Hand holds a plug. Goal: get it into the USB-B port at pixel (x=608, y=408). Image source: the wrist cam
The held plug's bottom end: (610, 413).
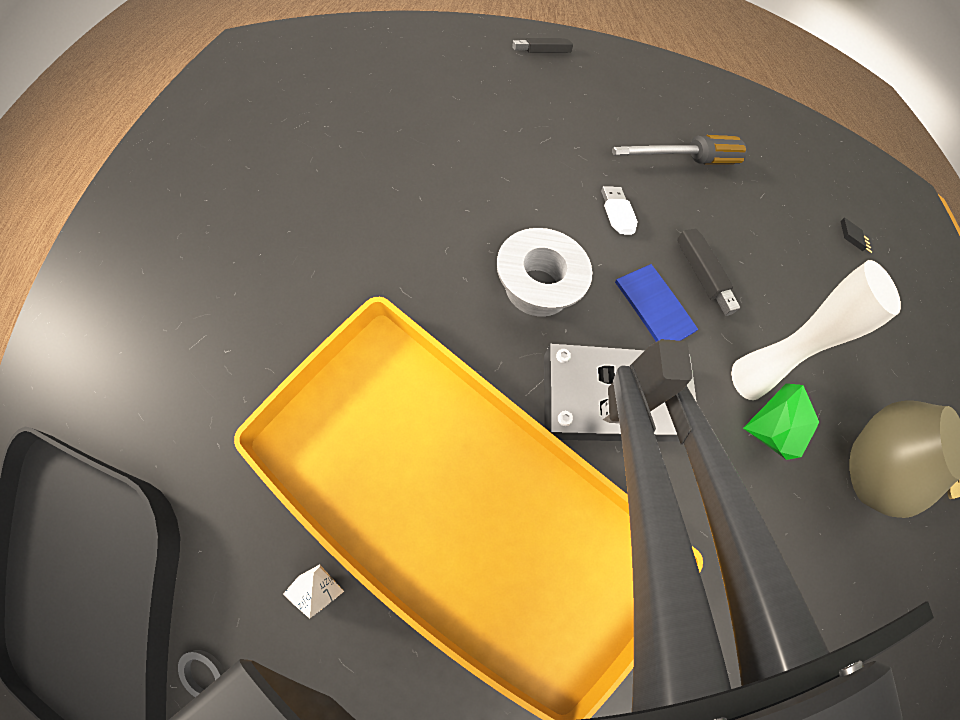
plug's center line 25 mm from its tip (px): (636, 392)
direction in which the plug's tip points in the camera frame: [-0.06, 0.38, 0.92]
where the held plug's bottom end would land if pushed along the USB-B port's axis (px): (600, 420)
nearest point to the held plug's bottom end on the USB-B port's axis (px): (618, 400)
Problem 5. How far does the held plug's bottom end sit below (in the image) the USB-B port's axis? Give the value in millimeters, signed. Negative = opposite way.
+5.1
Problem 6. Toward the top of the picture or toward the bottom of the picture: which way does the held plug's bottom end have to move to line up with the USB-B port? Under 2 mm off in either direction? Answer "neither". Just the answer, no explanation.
up
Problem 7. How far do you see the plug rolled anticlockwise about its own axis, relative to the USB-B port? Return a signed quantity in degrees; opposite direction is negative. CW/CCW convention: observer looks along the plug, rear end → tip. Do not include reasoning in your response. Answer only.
0
